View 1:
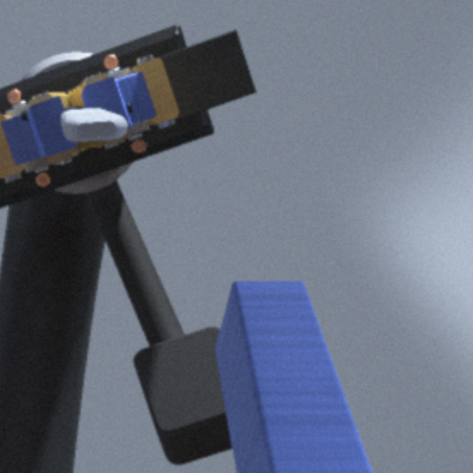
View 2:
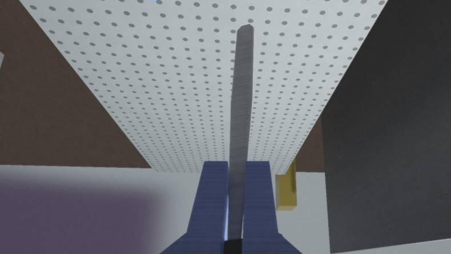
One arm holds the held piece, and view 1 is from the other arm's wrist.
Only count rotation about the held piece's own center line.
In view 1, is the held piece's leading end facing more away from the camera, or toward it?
Toward
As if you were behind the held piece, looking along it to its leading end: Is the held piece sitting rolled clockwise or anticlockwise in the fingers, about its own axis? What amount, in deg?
Anticlockwise, 15.5°
